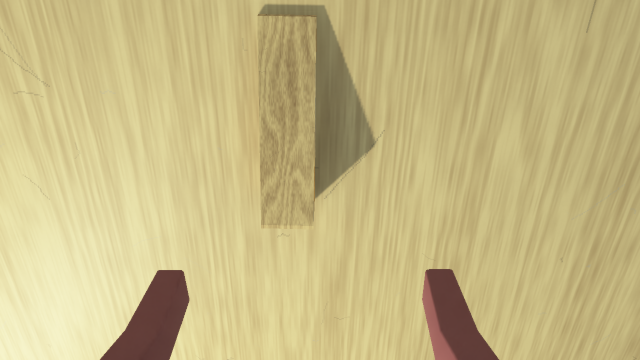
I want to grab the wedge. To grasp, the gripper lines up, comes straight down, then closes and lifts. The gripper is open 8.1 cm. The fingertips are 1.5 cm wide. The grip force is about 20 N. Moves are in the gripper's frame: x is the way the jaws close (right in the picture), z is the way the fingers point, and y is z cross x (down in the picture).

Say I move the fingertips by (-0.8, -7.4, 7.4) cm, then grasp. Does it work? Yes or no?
No

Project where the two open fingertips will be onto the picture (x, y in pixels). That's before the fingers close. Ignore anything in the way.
(183, 15) and (389, 12)

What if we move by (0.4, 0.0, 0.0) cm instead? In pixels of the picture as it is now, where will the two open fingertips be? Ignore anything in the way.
(199, 286) and (436, 285)

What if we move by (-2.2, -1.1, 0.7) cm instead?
(124, 247) and (359, 246)
